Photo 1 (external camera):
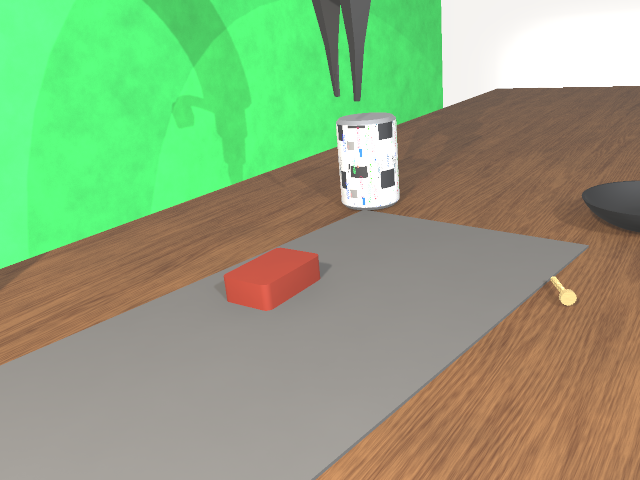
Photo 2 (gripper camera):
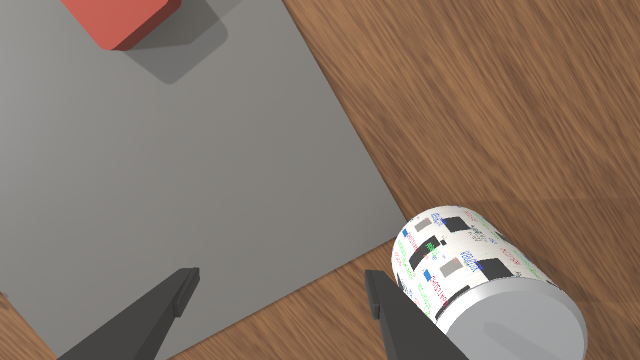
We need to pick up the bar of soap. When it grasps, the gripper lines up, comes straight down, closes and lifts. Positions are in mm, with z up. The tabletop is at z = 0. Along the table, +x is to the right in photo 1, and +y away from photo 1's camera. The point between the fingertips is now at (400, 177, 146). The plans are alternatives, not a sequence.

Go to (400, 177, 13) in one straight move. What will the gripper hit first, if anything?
Nothing

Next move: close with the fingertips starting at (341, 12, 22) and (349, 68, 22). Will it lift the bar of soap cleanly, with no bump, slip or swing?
No

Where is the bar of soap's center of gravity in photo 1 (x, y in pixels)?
(273, 277)

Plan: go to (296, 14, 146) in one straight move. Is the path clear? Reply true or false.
true
